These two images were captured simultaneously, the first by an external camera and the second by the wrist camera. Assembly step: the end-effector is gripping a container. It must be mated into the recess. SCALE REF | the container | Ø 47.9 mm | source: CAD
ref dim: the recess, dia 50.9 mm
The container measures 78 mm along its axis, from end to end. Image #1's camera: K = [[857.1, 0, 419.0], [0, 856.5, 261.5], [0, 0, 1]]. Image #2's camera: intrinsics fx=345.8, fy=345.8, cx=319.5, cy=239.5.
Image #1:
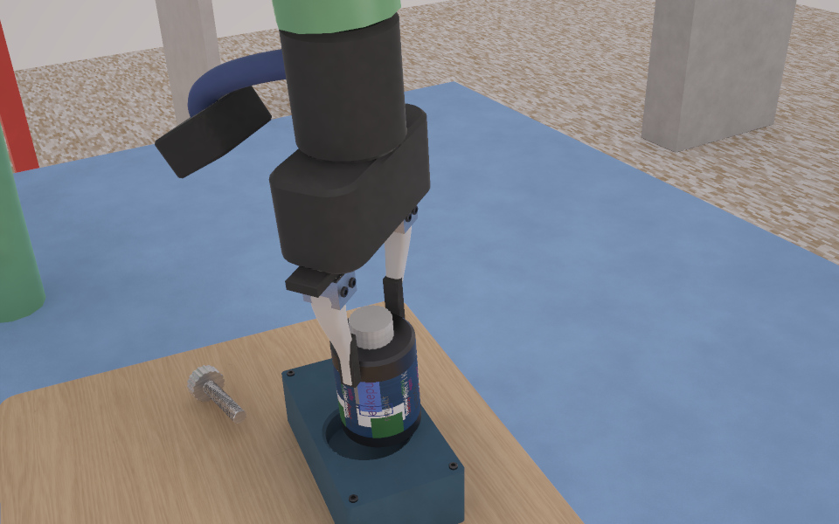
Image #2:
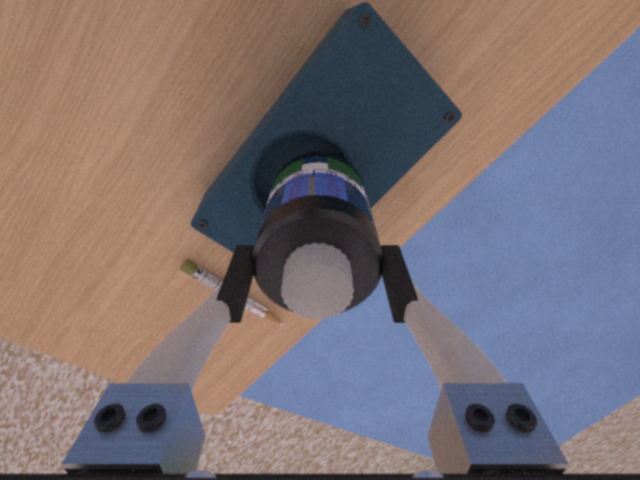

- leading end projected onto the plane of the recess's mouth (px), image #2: (317, 193)
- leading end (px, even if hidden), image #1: (381, 419)
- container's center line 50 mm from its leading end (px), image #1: (374, 356)

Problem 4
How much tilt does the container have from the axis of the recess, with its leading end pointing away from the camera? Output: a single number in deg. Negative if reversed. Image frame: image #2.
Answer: 0

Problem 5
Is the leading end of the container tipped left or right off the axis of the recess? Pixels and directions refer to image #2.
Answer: right

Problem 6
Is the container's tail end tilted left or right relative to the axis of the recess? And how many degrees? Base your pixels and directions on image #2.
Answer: left, 6°
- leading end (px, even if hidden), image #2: (318, 195)
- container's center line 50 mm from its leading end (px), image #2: (317, 247)
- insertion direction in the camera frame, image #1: [0.03, 0.87, 0.49]

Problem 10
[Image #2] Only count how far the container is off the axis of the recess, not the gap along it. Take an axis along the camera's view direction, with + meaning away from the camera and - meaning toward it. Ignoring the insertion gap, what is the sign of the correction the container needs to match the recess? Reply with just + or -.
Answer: -

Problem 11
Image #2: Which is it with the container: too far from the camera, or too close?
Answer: Too far from the camera, 6 mm.
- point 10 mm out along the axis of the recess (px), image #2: (304, 192)
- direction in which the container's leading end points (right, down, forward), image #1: [0.05, 0.82, 0.57]
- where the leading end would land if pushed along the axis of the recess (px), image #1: (381, 423)
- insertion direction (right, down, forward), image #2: [-0.10, -0.51, 0.86]
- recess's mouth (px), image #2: (303, 184)
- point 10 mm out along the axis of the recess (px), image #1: (367, 415)
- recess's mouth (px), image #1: (368, 428)

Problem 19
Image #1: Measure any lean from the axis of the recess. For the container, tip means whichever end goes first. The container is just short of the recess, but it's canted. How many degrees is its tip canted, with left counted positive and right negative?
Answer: -2°

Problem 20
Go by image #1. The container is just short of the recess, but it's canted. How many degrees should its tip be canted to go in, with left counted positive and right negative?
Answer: +2°
